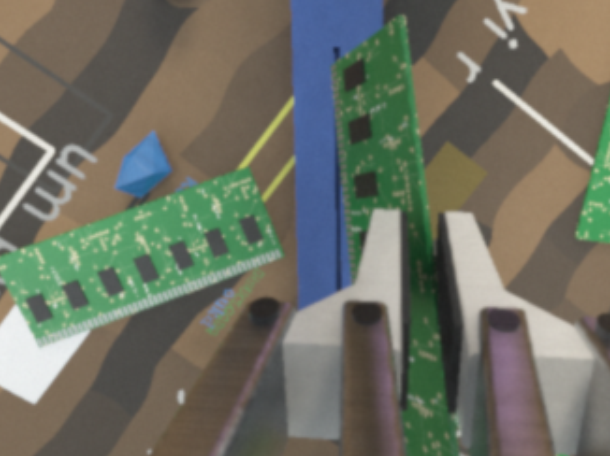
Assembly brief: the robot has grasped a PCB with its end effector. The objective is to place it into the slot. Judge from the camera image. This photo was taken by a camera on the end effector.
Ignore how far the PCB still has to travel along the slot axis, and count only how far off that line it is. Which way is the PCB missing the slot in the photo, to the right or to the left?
It's missing it to the left.

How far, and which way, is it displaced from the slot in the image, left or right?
1 mm left

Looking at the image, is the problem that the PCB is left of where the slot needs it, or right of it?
It's left of it.

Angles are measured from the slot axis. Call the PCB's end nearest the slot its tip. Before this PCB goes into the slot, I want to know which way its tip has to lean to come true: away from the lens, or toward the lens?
Toward the lens

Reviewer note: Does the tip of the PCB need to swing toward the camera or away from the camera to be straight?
The tip needs to swing 15.9° toward the camera.

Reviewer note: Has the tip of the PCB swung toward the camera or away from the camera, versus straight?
The tip has swung 15.9° away from the camera.

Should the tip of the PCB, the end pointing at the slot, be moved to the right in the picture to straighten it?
Yes

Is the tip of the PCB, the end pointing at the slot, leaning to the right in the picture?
No

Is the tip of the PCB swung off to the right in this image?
No.
